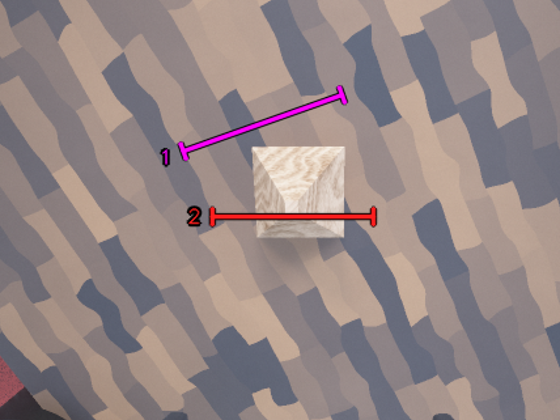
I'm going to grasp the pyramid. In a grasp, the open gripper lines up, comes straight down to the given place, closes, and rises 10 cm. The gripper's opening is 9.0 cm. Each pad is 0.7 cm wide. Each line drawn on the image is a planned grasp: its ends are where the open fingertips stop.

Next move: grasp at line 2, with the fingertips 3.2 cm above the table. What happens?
It's held firmly, and lifts cleanly.
